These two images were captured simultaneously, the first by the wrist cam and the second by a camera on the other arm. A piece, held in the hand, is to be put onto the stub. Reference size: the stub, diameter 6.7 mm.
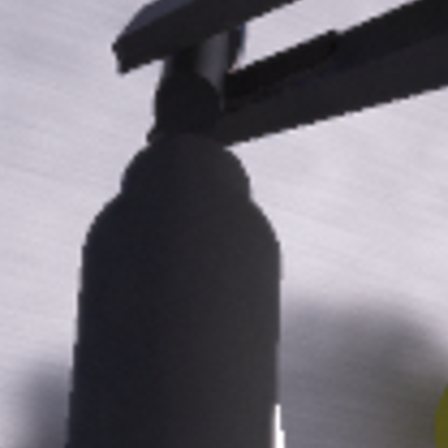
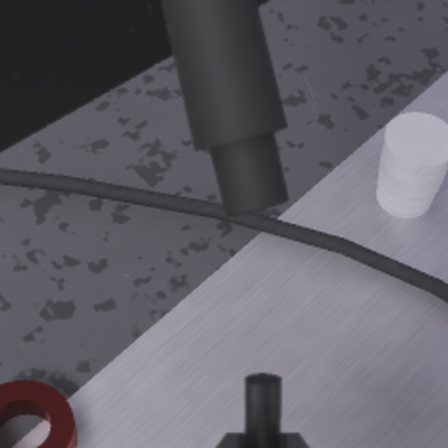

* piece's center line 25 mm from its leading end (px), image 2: [219, 46]
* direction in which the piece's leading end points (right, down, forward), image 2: [0.24, 0.92, 0.32]
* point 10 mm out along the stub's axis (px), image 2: [263, 324]
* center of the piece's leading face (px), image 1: [185, 192]
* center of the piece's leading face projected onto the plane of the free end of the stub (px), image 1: [198, 113]
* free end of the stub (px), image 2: [263, 379]
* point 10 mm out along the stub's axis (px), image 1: [182, 129]
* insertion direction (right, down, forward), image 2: [-0.01, 0.91, 0.41]
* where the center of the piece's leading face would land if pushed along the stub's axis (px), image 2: [257, 380]
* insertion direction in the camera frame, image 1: [0.08, -0.49, 0.87]
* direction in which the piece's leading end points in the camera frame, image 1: [0.06, -0.70, 0.72]
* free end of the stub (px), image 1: [186, 106]
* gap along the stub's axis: 30 mm
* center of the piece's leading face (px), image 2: [257, 208]

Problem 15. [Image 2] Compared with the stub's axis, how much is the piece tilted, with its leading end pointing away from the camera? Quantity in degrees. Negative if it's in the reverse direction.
-5

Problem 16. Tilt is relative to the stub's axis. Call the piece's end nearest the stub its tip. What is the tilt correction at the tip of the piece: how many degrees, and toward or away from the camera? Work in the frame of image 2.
5° away from the camera

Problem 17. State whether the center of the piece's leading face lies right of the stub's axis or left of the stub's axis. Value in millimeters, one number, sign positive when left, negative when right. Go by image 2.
1

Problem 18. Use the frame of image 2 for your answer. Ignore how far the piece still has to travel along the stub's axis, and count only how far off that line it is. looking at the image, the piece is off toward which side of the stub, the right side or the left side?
the left side

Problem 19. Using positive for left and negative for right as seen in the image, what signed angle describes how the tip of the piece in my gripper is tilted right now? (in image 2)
-14°

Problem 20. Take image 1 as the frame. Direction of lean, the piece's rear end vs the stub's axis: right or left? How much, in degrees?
right, 1°
